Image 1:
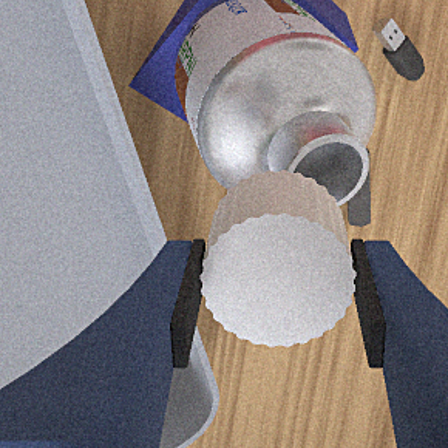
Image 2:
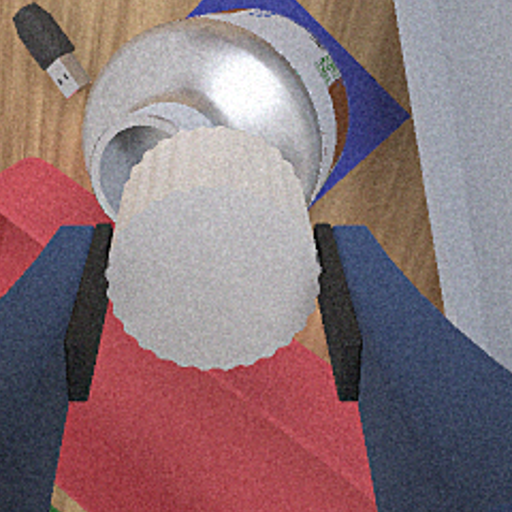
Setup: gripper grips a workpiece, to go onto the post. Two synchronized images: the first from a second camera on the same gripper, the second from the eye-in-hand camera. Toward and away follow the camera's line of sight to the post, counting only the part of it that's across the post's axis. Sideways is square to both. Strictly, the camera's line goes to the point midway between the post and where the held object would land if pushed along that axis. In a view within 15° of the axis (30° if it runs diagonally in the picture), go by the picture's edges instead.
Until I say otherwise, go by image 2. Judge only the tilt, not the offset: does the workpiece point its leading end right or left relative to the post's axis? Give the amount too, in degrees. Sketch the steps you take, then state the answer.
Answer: Leading end at (213, 210)
10 mm back along its center line: (213, 245)
If it were straight, that would be at (191, 231)
The difference has a component of 20.6 px right
At about 6.5 px/mm, that's 20.6 / 6.5 = 3.2 mm
Its tail end leans asin(3.2 / 10) = 19° that way, so its leading end points left
Final answer: left, 19 degrees
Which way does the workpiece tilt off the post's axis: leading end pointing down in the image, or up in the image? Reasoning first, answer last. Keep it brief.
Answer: Leading end at (213, 210)
10 mm back along its center line: (213, 245)
If it were straight, that would be at (191, 231)
The difference has a component of 13.2 px down in the image
At about 6.63 px/mm, that's 13.2 / 6.63 = 2.0 mm
Its tail end leans asin(2.0 / 10) = 12° that way, so its leading end points up in the image
Final answer: up
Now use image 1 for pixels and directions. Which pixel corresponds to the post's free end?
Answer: (327, 175)
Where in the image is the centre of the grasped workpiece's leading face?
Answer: (278, 230)
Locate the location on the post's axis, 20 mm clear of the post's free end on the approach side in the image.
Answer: (363, 226)
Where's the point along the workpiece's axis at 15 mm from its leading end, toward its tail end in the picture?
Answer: (278, 271)
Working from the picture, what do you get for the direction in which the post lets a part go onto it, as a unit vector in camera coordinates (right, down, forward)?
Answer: [-0.32, -0.46, 0.83]
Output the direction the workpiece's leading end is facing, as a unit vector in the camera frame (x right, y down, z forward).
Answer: [0.00, -0.30, 0.95]
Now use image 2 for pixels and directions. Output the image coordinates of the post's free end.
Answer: (145, 177)
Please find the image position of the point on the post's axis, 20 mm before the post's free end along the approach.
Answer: (95, 210)
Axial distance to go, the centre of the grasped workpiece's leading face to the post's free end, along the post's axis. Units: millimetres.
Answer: 14.8 mm
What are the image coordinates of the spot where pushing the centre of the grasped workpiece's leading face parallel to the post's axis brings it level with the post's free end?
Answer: (240, 184)
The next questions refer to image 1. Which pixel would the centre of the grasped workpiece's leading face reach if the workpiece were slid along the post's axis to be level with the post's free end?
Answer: (258, 191)
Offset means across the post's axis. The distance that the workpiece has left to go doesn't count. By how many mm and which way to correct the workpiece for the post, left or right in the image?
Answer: 16.6 mm right
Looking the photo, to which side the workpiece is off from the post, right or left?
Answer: Left
